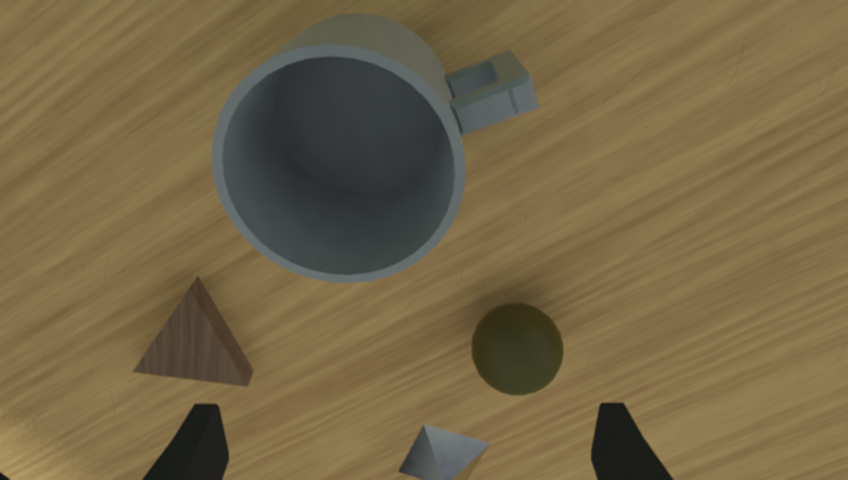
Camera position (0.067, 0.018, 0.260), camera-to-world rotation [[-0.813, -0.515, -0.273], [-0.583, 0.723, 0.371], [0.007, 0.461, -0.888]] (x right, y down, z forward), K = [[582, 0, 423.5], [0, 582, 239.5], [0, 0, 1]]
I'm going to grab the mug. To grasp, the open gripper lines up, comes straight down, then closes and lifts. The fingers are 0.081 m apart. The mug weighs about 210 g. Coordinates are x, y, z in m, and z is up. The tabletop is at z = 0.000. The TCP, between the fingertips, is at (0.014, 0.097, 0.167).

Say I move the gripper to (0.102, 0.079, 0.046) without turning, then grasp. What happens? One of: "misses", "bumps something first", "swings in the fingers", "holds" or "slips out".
bumps something first

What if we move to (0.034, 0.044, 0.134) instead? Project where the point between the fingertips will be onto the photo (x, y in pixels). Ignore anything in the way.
(472, 136)

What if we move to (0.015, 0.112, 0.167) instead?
(367, 465)

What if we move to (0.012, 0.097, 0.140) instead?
(415, 354)

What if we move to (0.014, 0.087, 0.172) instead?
(439, 418)

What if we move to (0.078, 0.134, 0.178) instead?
(27, 443)

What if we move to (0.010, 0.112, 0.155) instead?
(389, 436)
